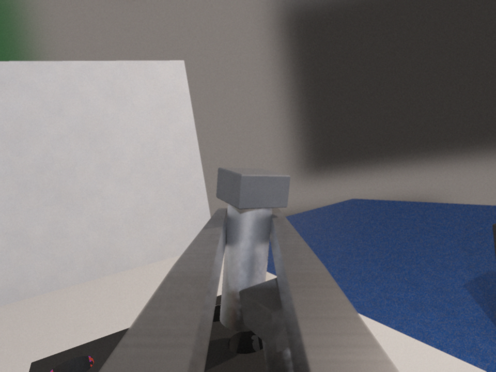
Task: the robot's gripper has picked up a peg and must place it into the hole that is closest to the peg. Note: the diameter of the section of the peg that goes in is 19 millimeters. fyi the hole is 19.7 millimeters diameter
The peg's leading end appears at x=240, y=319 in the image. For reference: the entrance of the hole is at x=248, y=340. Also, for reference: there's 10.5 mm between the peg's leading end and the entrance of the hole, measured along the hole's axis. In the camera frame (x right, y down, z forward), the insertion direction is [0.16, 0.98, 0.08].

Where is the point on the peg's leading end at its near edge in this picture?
x=242, y=331

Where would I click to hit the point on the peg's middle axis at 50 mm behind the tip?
x=249, y=210

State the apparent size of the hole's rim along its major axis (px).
44 px

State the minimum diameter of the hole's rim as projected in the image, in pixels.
24 px

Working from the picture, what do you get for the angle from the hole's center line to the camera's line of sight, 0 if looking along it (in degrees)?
60.3°

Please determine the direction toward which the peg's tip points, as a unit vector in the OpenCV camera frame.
[-0.08, 0.99, 0.15]

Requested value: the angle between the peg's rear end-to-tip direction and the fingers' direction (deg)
92.8°

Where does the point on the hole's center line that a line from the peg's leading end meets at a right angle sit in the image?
x=245, y=318

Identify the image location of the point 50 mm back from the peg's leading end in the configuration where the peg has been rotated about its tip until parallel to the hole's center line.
x=222, y=210

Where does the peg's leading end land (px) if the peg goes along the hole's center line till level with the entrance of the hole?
x=244, y=341

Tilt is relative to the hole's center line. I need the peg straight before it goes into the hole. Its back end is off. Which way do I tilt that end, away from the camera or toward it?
Away from the camera.

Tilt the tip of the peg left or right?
Right

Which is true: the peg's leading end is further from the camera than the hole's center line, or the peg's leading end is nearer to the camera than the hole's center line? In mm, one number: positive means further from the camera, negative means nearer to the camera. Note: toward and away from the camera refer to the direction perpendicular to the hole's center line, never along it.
+0.3
